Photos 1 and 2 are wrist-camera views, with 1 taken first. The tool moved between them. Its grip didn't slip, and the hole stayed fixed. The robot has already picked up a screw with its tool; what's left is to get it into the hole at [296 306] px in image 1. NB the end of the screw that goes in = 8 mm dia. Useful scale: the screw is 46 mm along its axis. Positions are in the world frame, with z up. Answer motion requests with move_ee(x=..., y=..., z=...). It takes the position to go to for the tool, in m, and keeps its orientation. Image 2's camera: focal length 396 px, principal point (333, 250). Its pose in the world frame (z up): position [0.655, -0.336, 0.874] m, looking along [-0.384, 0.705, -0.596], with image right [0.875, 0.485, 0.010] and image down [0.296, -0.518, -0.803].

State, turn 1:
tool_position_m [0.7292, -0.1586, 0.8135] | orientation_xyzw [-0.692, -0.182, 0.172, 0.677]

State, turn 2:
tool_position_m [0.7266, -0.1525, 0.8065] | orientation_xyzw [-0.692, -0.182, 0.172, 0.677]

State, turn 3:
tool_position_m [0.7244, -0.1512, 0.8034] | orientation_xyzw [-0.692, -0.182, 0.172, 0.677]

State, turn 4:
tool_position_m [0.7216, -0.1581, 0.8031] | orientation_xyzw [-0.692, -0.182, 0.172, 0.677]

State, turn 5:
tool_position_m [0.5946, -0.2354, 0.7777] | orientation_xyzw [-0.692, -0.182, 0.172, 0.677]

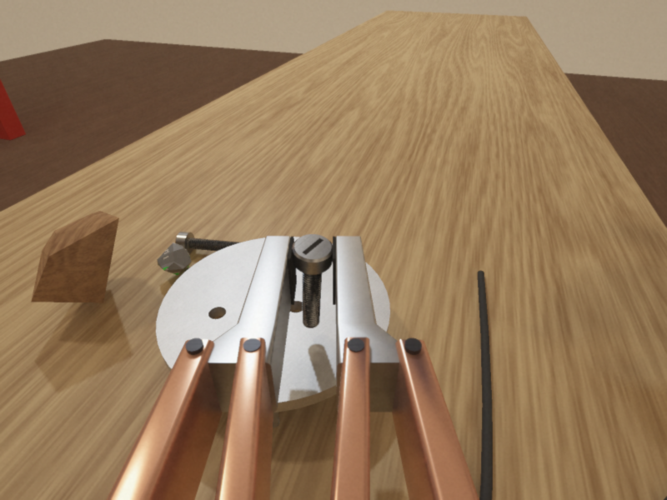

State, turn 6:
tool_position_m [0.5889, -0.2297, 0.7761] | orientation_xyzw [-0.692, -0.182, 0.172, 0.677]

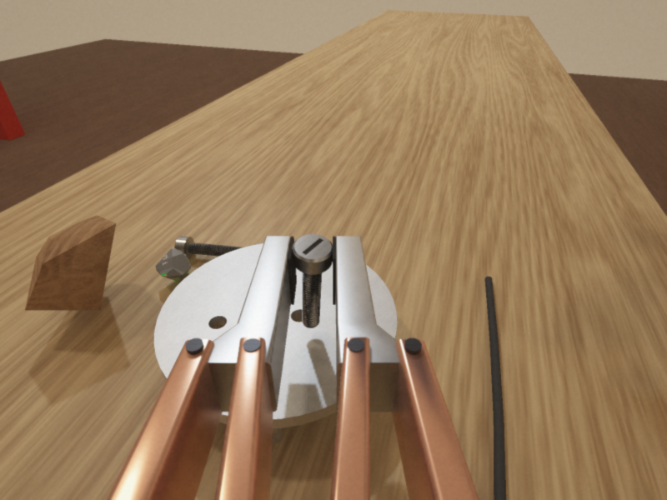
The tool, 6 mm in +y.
move_ee(x=0.5889, y=-0.2237, z=0.7761)
